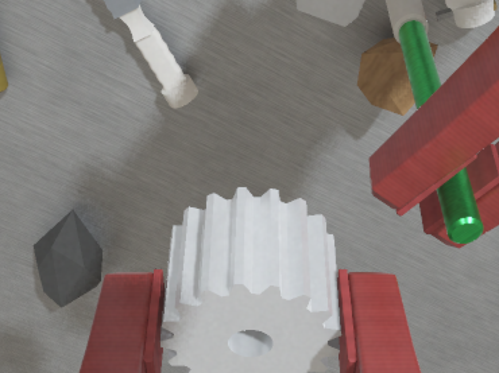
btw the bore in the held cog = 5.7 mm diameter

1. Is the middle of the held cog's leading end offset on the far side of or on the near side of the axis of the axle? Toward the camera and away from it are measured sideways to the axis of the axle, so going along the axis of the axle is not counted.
Near side
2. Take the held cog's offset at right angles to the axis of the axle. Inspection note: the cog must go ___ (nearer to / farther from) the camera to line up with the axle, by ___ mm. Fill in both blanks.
Farther from, 5.8 mm
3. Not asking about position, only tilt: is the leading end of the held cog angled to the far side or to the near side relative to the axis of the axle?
Near side
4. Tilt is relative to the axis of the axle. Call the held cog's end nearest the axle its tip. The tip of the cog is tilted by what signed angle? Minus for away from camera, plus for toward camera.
+2.2°
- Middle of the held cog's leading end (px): (252, 248)
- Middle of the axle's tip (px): (466, 233)
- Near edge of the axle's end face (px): (466, 223)
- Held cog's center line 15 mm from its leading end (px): (250, 333)
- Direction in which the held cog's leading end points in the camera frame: [0.00, -0.77, 0.64]
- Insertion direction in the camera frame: [-0.01, -0.74, 0.67]
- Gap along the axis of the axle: 0.29 cm
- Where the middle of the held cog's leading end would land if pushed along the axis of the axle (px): (252, 234)
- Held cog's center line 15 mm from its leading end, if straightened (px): (252, 330)
